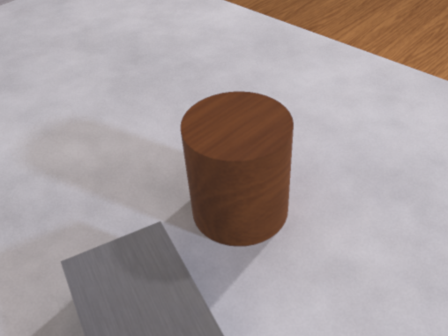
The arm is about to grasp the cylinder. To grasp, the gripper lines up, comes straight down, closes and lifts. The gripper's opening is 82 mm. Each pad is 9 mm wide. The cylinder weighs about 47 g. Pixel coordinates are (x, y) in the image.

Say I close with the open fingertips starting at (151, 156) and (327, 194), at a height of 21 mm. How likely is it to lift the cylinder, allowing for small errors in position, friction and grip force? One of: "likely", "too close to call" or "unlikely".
likely
